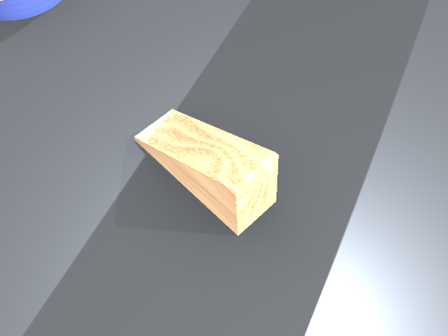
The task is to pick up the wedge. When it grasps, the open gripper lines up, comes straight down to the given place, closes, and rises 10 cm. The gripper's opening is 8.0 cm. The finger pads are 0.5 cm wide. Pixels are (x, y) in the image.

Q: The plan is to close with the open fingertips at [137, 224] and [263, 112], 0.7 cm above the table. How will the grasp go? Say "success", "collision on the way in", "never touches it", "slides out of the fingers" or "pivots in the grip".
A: success
